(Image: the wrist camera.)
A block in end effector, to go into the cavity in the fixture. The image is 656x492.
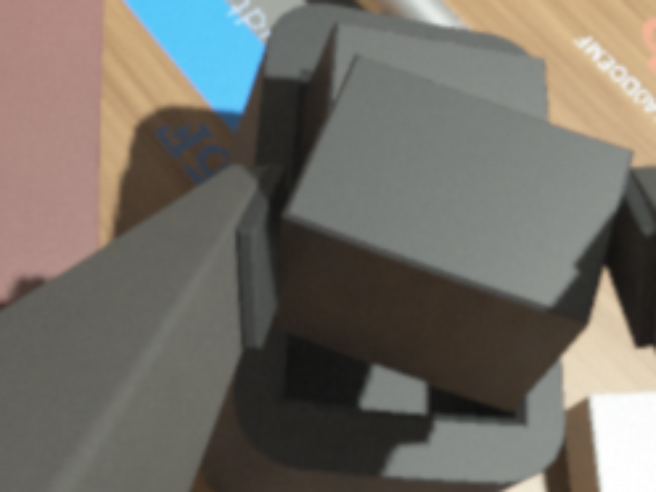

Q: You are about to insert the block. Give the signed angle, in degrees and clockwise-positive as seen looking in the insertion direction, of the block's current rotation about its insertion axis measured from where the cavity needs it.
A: +18°

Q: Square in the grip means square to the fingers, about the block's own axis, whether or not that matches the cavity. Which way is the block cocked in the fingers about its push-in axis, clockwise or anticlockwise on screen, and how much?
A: clockwise, 18°

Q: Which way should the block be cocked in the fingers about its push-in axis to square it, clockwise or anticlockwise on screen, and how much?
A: anticlockwise, 18°

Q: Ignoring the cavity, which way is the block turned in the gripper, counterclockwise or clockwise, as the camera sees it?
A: It's turned clockwise in the gripper.

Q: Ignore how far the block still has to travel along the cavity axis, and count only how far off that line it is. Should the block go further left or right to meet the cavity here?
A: right

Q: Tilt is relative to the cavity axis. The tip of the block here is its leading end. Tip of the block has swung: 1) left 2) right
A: 2

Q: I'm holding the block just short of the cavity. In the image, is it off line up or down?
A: up
